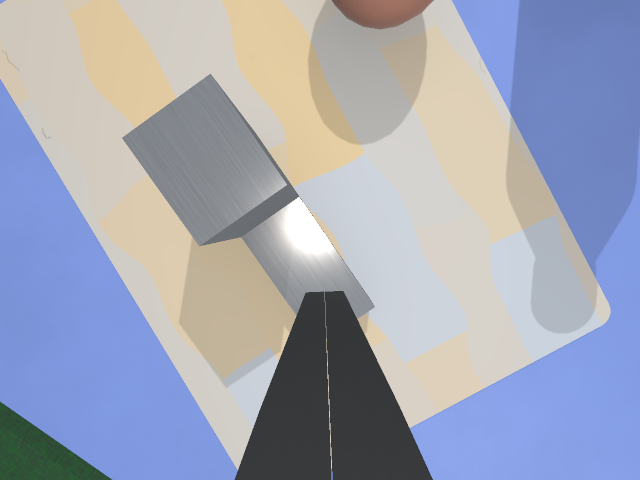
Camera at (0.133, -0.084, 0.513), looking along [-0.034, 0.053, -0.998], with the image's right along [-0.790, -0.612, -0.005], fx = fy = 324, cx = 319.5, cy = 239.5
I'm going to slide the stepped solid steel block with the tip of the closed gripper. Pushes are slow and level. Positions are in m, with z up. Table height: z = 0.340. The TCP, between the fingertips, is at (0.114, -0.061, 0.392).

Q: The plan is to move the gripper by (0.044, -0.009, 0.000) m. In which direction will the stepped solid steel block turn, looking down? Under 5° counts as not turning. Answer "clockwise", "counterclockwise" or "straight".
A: straight

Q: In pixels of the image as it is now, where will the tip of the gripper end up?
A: (245, 207)
